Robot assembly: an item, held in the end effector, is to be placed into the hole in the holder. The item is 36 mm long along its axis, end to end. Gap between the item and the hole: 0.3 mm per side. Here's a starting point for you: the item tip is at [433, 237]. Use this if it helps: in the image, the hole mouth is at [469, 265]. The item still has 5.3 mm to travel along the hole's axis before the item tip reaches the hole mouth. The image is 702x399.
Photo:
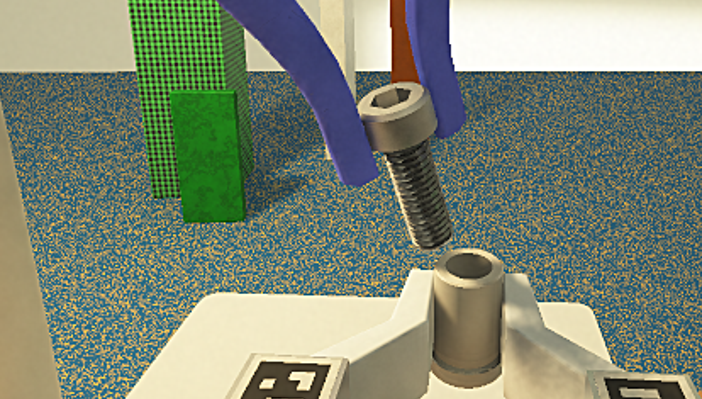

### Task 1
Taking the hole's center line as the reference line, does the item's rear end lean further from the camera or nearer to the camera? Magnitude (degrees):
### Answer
11° nearer
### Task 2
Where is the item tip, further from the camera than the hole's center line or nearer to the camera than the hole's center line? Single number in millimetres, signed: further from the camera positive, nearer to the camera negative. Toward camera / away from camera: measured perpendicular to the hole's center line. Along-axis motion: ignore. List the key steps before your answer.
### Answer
Leading end at [433, 237], hole at [469, 265]
Gap along the axis ≈ 5.3 mm
Pushed straight in, it lands at [433, 257]
Its miss has a component of 7.1 px further from the camera
Scale that way ≈ 2.43 px/mm
Offset = 7.1 / 2.43 = 2.9 mm
Answer: 2.9
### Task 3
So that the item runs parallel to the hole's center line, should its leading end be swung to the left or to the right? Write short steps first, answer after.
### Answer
Leading end at [433, 237]
30 mm back along its center line: [399, 124]
If it were straight, that would be at [434, 110]
The difference has a component of 33.5 px to the left
At about 4.8 px/mm, that's 33.5 / 4.8 = 7.0 mm
Its rear end leans asin(7.0 / 30) = 13° that way, so its leading end points to the right
Answer: left
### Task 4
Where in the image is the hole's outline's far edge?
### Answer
[468, 253]
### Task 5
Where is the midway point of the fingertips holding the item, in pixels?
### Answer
[408, 154]
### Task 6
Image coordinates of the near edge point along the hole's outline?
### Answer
[469, 279]
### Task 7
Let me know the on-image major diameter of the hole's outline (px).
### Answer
47
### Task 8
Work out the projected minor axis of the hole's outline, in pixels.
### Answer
26
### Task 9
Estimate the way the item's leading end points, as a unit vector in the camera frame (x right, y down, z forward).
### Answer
[0.22, 0.87, 0.44]
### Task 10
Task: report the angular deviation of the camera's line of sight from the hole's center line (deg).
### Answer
58
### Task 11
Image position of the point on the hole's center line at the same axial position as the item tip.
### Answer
[469, 244]
